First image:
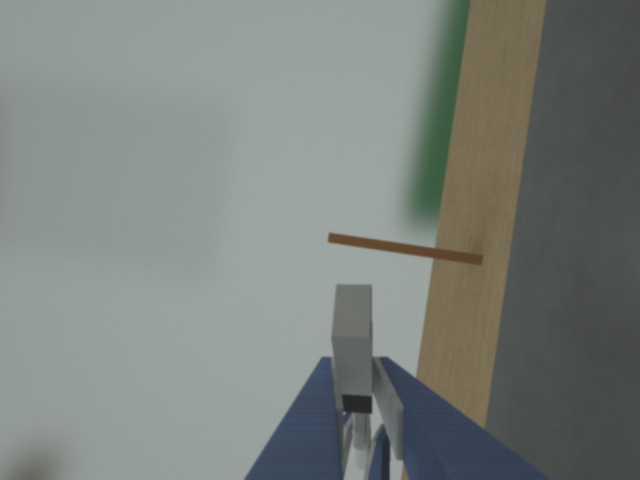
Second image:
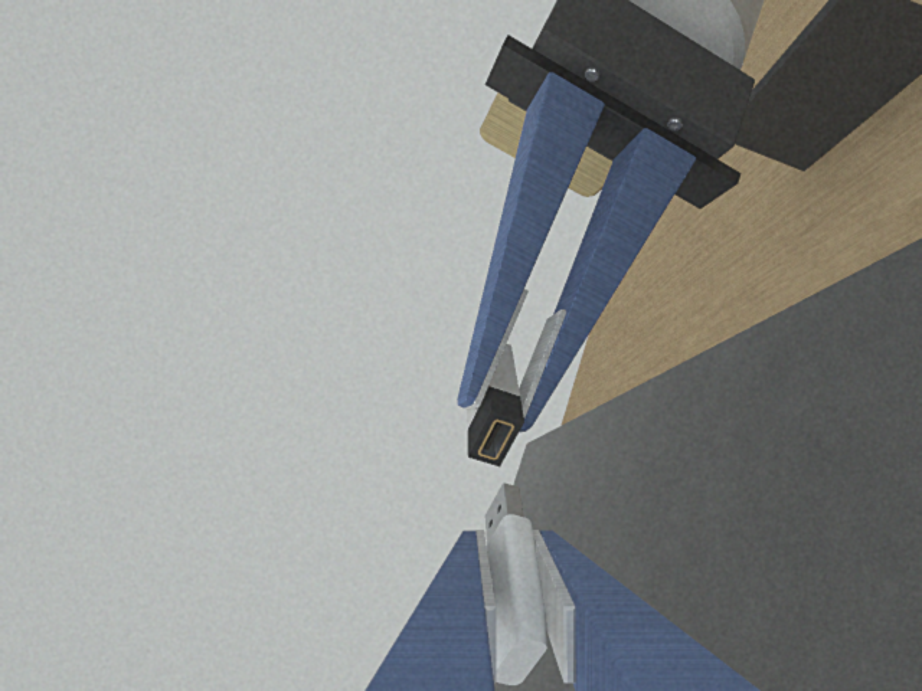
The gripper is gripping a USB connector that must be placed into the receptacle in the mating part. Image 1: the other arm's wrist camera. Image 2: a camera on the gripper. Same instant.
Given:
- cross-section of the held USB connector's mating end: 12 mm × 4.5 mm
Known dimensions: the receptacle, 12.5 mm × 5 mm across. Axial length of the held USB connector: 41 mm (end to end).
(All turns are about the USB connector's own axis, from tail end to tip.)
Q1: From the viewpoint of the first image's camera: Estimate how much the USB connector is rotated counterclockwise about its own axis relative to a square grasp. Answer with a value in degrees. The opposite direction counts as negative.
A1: 20.9

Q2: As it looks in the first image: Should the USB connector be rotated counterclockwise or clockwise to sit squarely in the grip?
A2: clockwise
